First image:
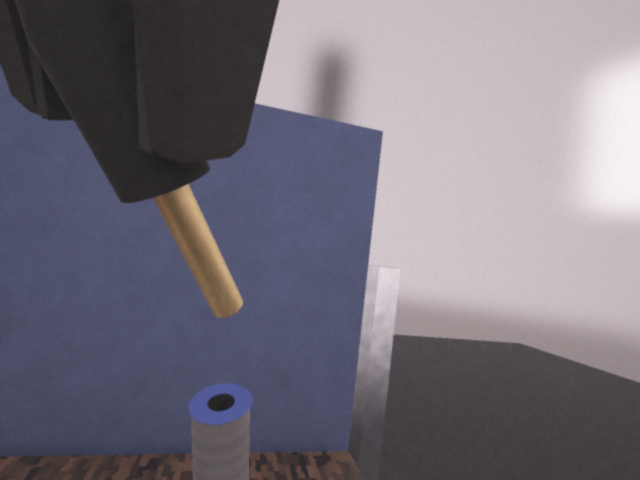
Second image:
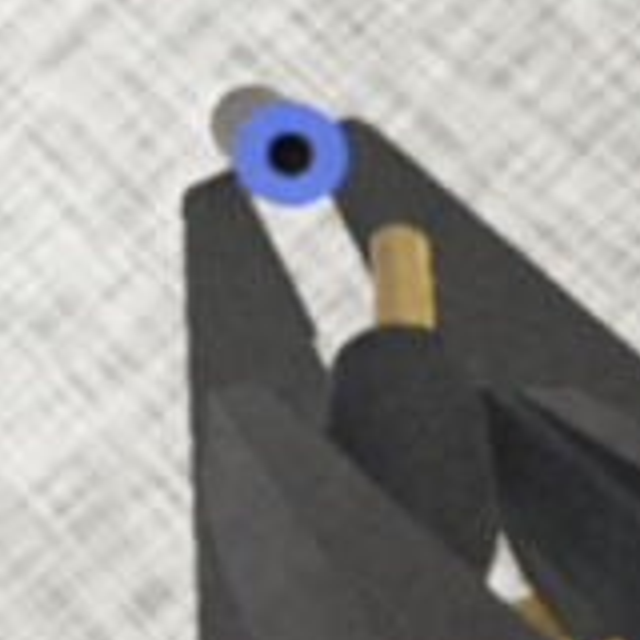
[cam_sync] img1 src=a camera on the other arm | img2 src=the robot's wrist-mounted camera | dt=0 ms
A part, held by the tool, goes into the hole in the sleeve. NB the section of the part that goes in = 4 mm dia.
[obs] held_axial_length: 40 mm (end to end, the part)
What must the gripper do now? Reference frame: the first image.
Tilt the part's back end 22° to the right and 11° further from the camera, pivoting on its tip. Move the part 1.3 mm to the left and 6.8 mm further from the camera. Then push it straight in.
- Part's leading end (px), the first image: (230, 310)
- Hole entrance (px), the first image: (221, 402)
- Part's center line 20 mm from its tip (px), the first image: (158, 165)
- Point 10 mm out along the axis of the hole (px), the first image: (220, 345)
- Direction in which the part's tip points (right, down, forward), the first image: [0.26, 0.85, 0.45]
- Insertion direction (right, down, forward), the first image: [-0.06, 0.98, 0.21]
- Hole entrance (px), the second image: (289, 154)
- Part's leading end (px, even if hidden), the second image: (398, 243)
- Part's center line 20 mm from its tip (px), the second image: (405, 399)
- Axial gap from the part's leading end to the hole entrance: 18.7 mm
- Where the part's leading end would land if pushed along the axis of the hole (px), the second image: (350, 204)
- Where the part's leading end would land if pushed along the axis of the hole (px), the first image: (229, 432)
